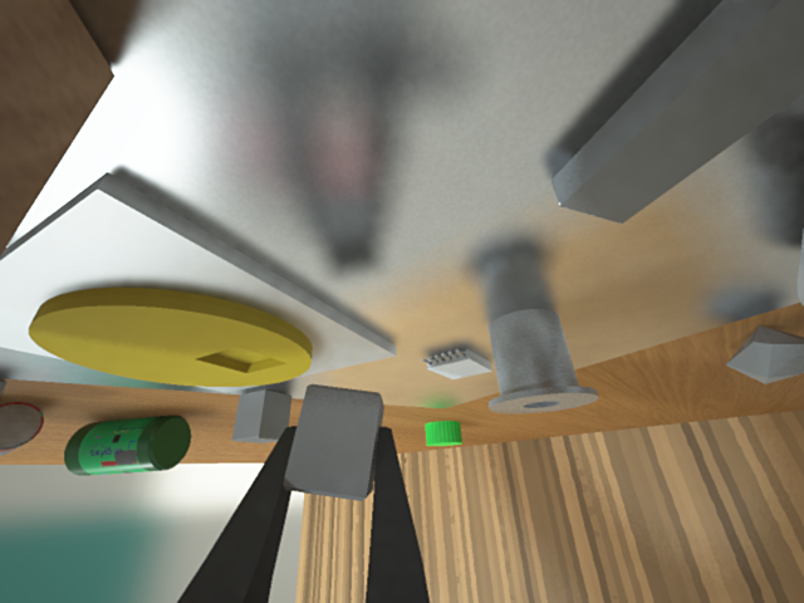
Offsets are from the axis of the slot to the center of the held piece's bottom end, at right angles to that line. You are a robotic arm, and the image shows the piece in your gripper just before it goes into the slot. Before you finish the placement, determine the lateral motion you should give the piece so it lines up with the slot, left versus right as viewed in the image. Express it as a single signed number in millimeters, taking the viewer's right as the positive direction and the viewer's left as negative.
-35.4 mm
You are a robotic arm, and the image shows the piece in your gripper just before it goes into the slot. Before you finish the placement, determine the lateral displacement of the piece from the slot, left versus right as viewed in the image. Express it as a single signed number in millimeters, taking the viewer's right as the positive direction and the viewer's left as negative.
+35.4 mm
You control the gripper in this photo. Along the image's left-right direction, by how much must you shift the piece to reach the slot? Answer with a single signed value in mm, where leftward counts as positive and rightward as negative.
+35.4 mm
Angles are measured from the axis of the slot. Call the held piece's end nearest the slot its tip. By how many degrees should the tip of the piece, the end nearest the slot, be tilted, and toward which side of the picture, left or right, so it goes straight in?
8.6° to the left
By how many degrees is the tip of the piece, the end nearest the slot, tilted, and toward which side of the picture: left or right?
8.6° to the right
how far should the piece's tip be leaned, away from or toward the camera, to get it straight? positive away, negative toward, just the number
+4.9°
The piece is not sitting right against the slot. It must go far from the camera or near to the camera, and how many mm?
Far from the camera, by 24.1 mm.
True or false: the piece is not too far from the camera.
True
